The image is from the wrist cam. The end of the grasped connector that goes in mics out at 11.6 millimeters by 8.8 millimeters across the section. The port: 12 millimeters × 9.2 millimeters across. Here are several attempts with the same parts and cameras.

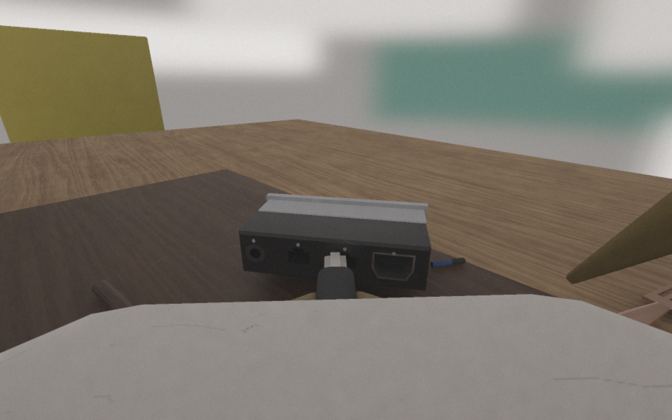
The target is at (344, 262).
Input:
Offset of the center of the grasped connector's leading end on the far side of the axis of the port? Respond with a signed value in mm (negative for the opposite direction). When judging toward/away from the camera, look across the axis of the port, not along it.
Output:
-1.3

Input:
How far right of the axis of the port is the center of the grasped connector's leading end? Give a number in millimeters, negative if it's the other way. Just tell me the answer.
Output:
-5.2

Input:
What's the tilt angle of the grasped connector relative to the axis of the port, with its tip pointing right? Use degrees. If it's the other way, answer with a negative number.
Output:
-10

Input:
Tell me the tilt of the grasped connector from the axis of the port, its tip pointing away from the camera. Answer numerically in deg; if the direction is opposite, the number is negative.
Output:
4
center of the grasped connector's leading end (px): (335, 260)

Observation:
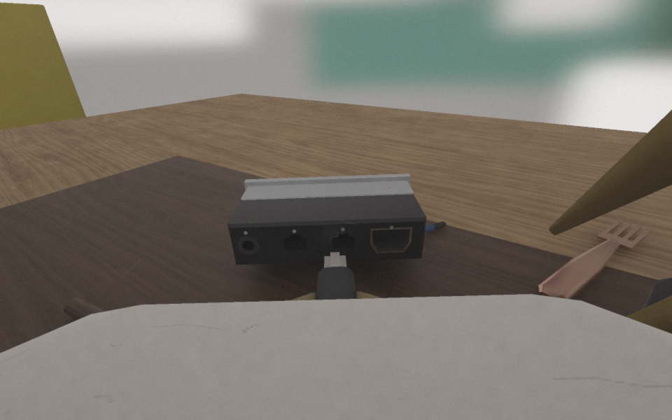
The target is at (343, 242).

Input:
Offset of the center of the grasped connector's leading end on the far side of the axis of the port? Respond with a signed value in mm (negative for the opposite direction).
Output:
7.5

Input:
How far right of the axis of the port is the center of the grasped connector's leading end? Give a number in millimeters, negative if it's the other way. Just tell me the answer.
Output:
-4.9

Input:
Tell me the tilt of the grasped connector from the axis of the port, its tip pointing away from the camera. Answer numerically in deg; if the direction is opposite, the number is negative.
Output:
6
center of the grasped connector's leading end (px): (335, 260)

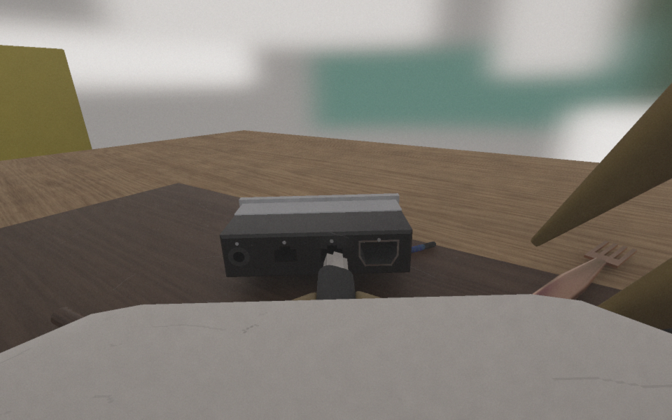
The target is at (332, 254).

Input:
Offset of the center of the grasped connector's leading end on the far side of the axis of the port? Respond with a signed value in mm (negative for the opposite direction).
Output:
0.2

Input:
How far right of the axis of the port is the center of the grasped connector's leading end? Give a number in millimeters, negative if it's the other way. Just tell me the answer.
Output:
1.8

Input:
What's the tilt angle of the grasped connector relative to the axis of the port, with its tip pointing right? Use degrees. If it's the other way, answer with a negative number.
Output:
0

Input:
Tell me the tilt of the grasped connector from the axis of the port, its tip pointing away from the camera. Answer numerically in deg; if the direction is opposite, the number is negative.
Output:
-1
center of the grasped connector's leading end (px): (335, 260)

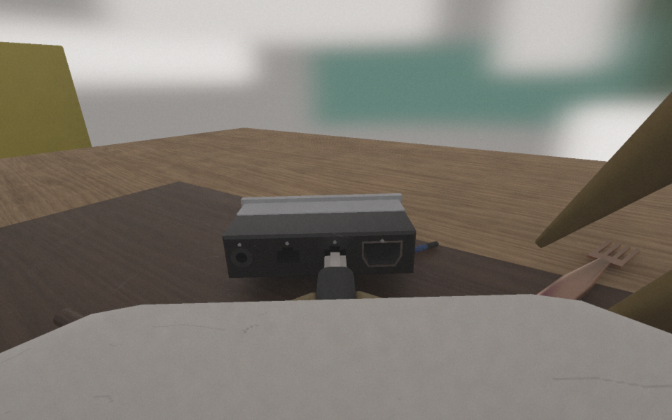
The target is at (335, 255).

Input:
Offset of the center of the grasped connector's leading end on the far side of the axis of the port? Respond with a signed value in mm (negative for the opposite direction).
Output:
0.0

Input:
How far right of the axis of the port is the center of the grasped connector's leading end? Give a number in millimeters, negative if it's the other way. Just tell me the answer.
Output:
0.0

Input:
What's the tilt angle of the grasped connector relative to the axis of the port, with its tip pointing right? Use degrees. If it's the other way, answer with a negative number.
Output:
0

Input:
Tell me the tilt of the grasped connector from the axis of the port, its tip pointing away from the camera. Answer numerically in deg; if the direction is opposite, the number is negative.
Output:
0
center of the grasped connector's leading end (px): (335, 260)

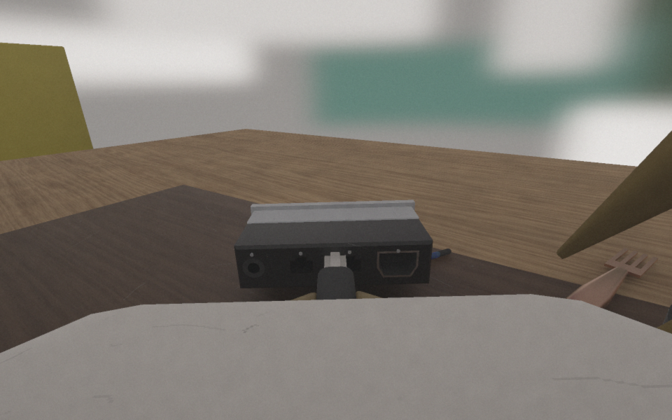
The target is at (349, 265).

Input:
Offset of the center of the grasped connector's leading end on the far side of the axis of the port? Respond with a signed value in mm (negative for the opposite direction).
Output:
-3.9

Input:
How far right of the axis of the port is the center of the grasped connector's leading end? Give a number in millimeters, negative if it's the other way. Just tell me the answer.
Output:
-7.8

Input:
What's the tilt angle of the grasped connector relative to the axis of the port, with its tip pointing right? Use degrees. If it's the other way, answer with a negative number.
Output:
0

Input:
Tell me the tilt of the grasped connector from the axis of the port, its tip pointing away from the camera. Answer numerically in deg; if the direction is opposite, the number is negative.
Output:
0
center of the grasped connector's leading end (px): (335, 260)

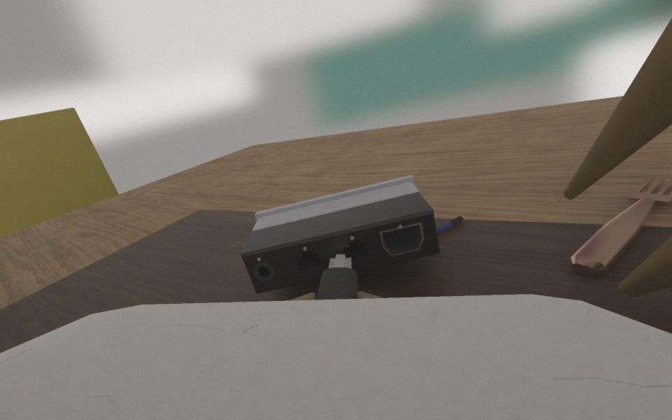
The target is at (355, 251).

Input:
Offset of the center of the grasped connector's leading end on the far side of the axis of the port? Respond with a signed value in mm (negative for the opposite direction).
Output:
5.2

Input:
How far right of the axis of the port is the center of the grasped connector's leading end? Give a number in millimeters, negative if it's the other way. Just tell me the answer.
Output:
-8.6

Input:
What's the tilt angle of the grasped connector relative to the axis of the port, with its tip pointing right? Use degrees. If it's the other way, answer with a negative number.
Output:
5

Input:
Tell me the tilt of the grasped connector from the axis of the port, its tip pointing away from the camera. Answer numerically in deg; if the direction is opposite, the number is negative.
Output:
4
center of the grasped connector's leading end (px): (341, 263)

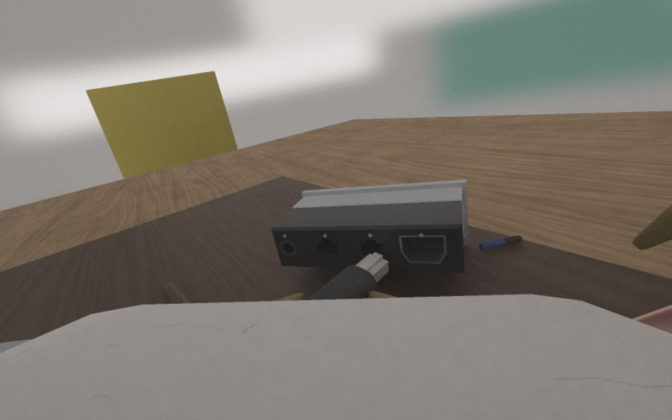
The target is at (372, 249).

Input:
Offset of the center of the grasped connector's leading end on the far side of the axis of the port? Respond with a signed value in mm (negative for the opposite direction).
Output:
1.1

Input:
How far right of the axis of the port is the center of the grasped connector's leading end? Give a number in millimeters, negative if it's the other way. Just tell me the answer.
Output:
6.0

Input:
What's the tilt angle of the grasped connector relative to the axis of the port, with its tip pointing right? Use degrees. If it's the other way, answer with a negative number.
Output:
19

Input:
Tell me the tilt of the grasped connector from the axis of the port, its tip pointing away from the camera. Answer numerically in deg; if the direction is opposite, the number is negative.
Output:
-10
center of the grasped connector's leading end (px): (379, 262)

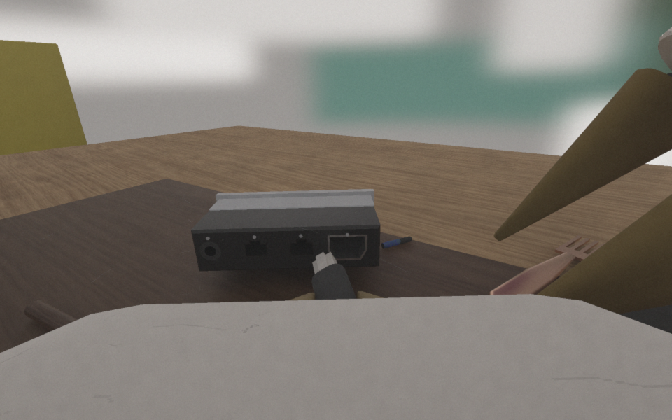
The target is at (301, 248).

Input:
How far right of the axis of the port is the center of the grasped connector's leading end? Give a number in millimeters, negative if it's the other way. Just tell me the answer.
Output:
13.5

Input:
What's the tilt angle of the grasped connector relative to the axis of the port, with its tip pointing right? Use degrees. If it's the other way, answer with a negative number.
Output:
-10

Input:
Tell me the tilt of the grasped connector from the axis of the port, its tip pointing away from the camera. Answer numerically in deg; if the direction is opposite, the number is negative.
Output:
1
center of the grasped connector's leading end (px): (324, 261)
